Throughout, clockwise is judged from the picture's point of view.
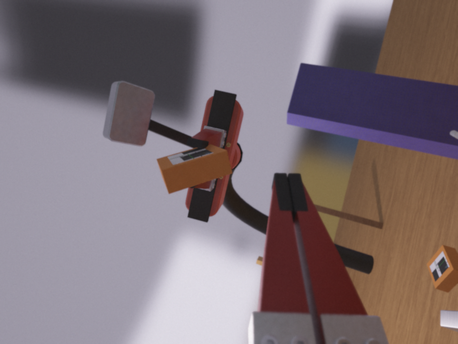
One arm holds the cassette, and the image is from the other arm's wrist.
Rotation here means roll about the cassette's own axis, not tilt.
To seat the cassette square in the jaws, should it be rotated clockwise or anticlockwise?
Clockwise
